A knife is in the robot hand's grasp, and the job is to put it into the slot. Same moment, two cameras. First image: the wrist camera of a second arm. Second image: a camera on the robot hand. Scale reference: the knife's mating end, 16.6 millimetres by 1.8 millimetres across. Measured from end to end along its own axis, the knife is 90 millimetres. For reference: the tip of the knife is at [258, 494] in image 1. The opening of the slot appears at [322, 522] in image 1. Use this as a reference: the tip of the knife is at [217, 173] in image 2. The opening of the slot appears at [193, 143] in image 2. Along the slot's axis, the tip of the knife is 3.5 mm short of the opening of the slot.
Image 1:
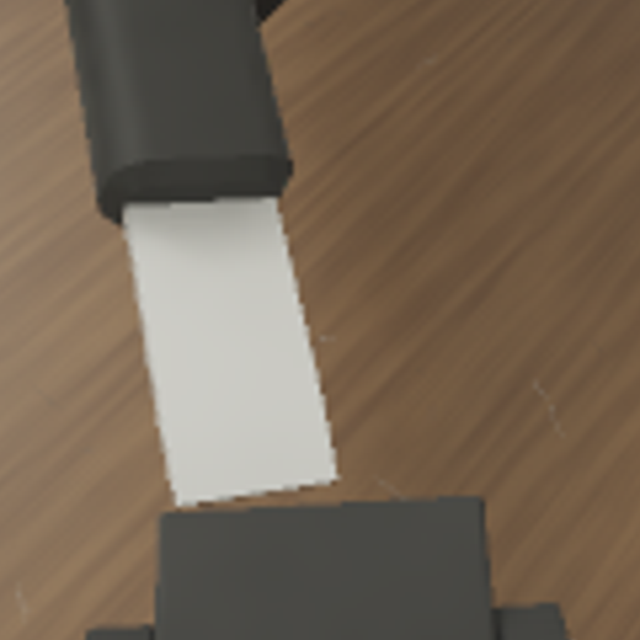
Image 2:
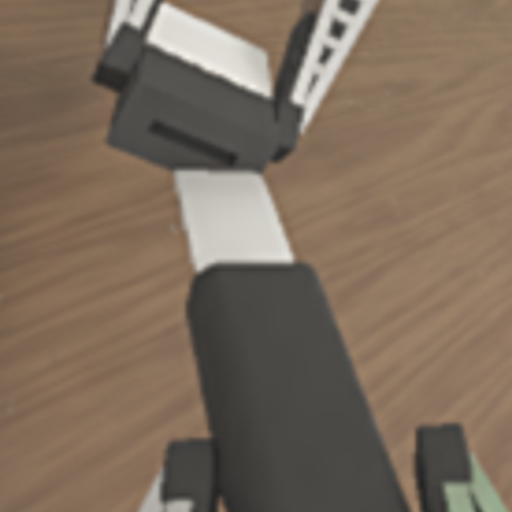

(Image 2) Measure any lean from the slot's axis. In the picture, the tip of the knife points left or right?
left

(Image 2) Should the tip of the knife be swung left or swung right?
It should be swung right.

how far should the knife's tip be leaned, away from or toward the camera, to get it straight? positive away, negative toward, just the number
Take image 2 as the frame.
+5.0°
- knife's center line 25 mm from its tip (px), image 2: [242, 258]
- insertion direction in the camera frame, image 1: [0.07, 0.88, -0.47]
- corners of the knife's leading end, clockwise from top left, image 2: [174, 170], [259, 173], [258, 177], [174, 174]
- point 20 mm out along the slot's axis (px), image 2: [191, 198]

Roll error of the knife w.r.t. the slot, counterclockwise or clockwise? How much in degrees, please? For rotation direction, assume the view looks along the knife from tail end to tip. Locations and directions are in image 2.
16.9° counterclockwise
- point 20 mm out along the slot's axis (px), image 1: [315, 324]
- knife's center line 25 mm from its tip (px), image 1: [212, 264]

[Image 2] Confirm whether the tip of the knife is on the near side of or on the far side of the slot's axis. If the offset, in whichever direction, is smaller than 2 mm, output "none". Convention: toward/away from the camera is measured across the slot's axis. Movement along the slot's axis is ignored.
far side

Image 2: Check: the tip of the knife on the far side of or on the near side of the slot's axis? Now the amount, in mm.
4.5 mm to the far side

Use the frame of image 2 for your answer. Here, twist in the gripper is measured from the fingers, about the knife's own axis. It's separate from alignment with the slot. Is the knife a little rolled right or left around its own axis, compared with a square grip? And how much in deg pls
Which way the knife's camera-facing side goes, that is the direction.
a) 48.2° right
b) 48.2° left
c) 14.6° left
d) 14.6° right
d
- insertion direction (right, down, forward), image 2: [-0.15, -0.43, 0.89]
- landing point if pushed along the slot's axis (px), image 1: [259, 531]
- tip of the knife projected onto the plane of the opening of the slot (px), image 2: [217, 164]
